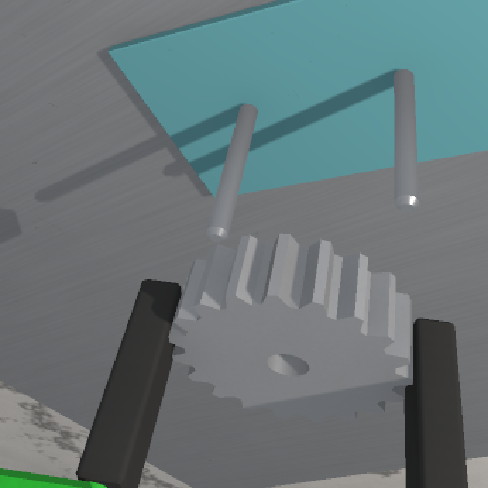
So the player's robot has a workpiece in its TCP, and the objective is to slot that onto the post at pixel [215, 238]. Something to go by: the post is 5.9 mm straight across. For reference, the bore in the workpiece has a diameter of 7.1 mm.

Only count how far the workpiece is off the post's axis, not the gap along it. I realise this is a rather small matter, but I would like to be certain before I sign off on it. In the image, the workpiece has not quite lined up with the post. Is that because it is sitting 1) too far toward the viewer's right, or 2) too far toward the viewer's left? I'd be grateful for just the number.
1
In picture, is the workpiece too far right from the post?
Yes
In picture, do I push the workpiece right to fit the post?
No
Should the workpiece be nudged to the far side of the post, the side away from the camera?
Yes
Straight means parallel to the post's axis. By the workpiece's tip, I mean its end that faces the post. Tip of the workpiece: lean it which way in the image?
Left
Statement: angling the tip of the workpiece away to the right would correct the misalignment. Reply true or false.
false
